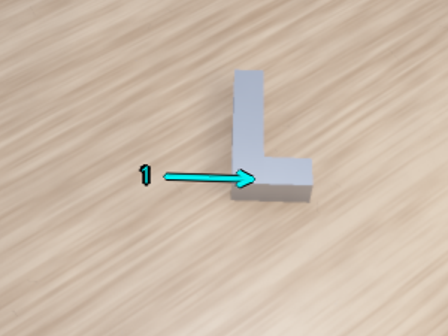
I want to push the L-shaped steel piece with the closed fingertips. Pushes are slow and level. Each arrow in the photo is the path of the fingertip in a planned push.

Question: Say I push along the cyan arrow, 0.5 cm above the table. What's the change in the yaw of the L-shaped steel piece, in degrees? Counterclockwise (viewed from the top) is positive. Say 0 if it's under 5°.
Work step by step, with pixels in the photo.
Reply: The push goes from [166, 176] to [251, 179].
In the photo, it goes mostly right.
The center of mass is at [257, 144]. Projected to the push's height, it's at [256, 149].
The push's line passes below the center of mass.
Pushing right, below the center of mass, turns it counterclockwise.
Answer: 21
